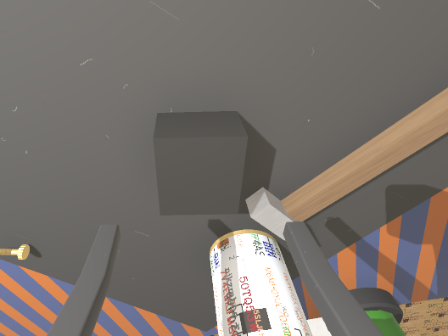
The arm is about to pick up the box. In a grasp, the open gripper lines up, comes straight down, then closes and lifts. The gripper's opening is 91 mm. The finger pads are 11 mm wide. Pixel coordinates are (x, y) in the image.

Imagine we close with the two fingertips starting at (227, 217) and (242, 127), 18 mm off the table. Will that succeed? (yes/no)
no
